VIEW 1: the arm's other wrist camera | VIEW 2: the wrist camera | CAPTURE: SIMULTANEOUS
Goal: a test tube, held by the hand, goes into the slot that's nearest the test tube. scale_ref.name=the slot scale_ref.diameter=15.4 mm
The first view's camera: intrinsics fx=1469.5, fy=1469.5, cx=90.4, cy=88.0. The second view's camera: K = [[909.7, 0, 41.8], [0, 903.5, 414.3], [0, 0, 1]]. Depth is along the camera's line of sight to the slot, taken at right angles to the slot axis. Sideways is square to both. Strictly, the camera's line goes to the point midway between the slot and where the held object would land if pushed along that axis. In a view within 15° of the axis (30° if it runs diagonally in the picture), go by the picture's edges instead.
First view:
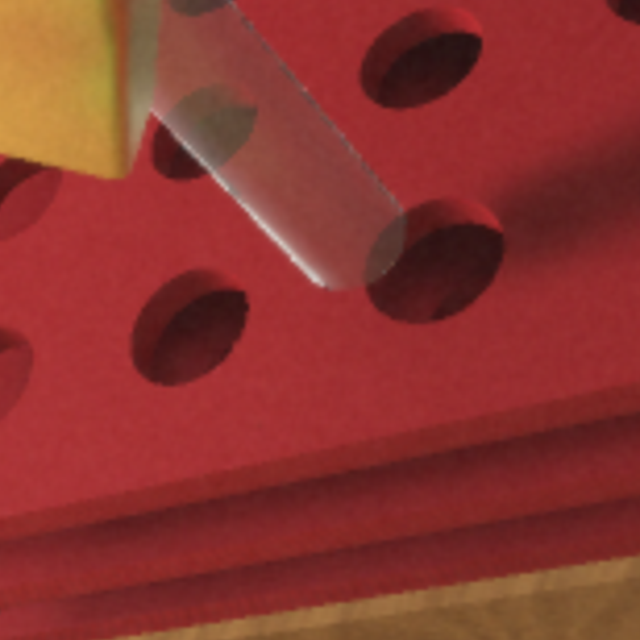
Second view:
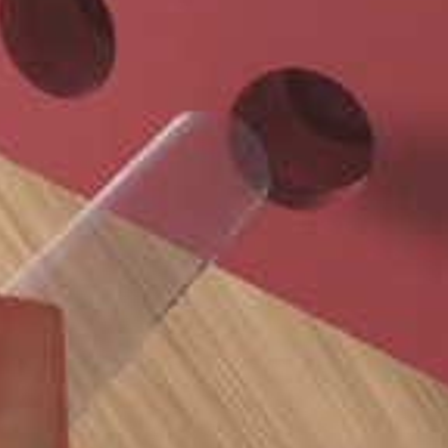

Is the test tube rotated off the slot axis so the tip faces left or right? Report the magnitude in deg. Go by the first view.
right, 2 deg
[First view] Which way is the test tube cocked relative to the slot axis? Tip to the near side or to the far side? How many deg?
far side, 3 deg
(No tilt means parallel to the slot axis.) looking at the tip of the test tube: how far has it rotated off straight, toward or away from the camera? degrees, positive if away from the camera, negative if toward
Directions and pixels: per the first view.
+3°
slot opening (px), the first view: [432, 259]
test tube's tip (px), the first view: [356, 243]
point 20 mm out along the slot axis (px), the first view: [346, 145]
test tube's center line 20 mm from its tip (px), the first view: [261, 135]
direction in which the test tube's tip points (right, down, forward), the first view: [0.56, 0.57, 0.60]
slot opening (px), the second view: [297, 143]
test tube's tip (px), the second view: [218, 161]
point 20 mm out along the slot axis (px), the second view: [206, 247]
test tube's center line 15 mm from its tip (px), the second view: [140, 245]
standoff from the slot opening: 6.9 mm
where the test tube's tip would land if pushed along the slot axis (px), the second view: [248, 129]
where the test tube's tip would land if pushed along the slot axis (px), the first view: [385, 279]
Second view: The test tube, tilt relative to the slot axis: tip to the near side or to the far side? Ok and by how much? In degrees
near side, 3 deg
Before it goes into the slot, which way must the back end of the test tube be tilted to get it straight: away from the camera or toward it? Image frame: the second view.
The back end must be tilted 3° toward the camera.
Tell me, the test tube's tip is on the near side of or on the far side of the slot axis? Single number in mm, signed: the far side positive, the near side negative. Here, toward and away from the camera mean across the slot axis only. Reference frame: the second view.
2.7
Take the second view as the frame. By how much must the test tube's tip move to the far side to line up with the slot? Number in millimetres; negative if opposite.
-2.7
